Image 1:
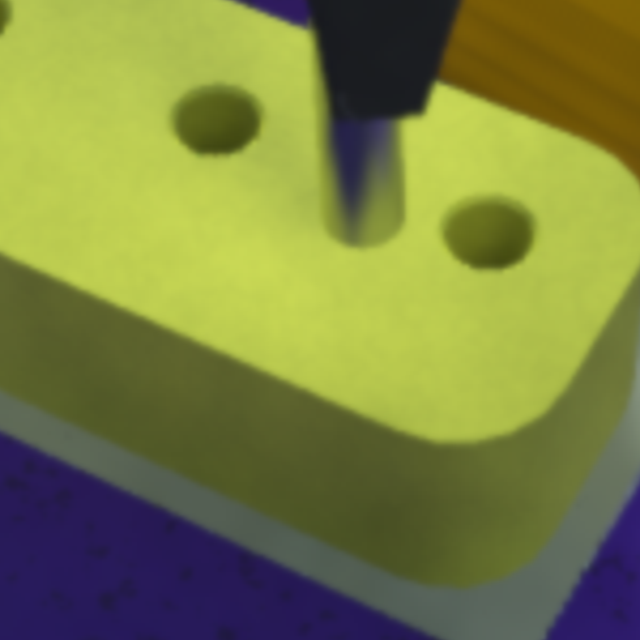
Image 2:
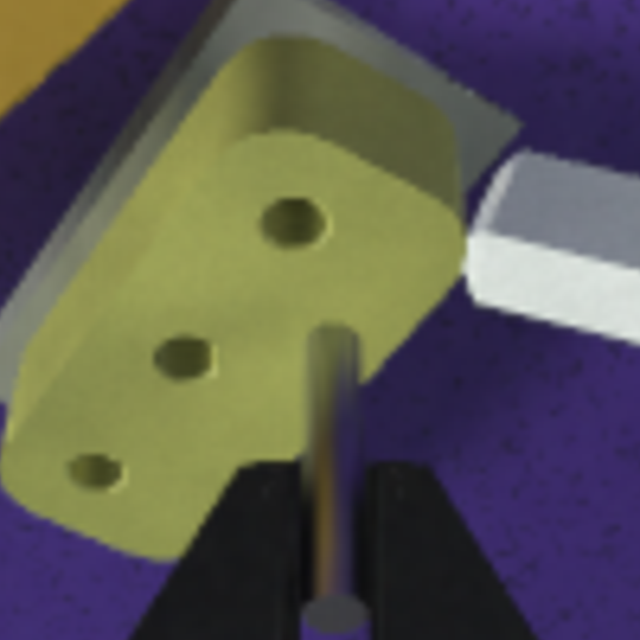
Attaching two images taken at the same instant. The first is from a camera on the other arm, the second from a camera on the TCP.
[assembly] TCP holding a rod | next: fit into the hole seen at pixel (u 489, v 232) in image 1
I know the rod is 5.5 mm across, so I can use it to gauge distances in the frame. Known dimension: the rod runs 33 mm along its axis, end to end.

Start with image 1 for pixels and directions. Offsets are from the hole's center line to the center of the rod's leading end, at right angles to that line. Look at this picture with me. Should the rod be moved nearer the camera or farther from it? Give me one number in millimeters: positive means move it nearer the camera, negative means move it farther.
-4.6 mm

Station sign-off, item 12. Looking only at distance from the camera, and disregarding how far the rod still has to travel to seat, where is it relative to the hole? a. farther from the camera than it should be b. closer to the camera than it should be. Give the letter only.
b
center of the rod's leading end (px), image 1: [363, 215]
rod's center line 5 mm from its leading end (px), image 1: [361, 166]
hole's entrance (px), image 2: [295, 225]
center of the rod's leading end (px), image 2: [332, 342]
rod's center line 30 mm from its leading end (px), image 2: [334, 587]
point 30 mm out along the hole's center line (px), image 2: [285, 449]
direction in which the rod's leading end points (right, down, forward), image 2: [-0.01, -0.57, 0.82]
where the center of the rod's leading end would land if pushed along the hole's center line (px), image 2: [333, 294]
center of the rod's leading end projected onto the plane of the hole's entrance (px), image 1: [364, 283]

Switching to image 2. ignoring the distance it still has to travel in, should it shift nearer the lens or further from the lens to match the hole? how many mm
nearer the lens, 8.7 mm

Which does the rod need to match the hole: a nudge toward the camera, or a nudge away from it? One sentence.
It needs a nudge toward the camera.
